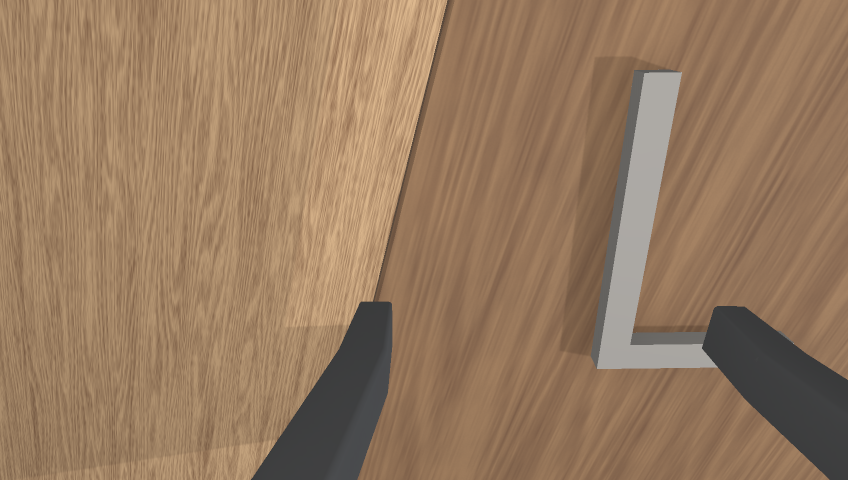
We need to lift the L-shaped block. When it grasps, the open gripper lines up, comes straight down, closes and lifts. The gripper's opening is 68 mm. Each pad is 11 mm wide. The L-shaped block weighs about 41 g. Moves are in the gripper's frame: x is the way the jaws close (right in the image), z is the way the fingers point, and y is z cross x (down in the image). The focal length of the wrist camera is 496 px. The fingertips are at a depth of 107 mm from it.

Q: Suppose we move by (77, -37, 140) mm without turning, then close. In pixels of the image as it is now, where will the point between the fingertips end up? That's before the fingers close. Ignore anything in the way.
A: (660, 78)

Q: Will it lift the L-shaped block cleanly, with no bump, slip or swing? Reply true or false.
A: true

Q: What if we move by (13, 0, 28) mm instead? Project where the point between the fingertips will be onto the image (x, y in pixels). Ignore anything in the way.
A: (573, 267)

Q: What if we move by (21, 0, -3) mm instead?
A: (654, 334)

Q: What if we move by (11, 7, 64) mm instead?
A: (537, 236)

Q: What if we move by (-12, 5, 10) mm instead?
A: (485, 320)

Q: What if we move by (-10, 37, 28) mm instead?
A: (480, 375)

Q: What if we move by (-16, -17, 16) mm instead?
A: (474, 224)
